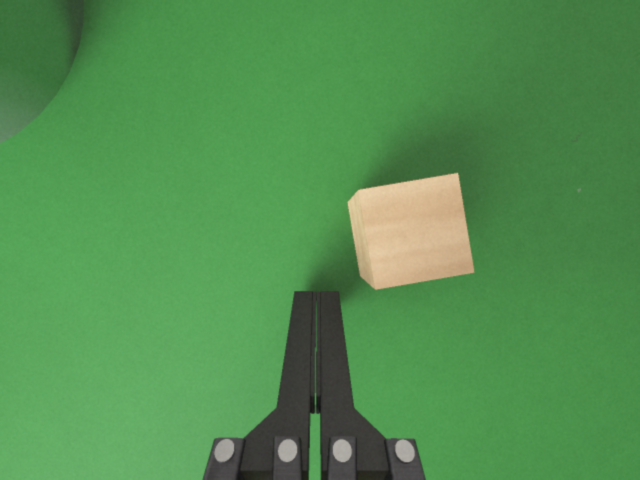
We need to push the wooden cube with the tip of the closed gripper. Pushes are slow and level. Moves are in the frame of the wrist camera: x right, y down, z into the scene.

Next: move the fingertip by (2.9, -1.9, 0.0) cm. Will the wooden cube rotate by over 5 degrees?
Yes.
